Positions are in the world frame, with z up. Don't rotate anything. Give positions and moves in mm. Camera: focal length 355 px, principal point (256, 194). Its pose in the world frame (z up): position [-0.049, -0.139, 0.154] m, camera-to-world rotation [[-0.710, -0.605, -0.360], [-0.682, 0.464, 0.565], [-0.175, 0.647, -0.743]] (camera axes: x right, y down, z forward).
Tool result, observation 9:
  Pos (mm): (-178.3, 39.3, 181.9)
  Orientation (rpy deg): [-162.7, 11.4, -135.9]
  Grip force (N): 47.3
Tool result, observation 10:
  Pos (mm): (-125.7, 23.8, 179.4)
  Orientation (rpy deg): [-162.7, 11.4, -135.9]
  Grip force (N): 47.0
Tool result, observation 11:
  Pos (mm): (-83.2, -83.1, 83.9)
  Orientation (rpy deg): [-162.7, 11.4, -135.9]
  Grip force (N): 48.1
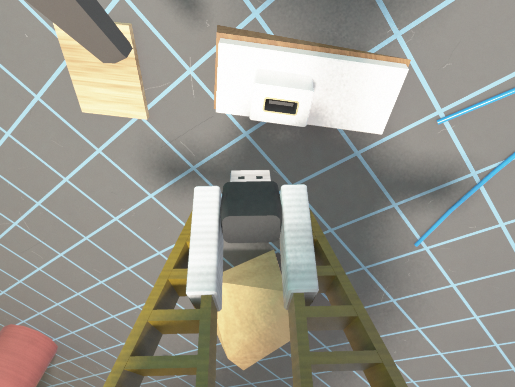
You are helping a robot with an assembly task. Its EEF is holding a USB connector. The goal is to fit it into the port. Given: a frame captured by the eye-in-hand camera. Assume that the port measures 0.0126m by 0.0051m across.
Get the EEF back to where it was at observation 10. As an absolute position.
(-125.7, 23.8, 179.4)
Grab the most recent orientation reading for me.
[-162.7, 11.4, -135.9]
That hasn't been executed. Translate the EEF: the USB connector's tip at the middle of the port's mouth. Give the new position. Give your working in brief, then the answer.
Now at (-83.2, -83.1, 83.9)
Move by (-1.0, -5.0, -42.1)
x: -83.2 - 1.0 = -84.2
y: -83.1 - 5.0 = -88.1
z: 83.9 - 42.1 = 41.8
=> (-84.2, -88.1, 41.8)
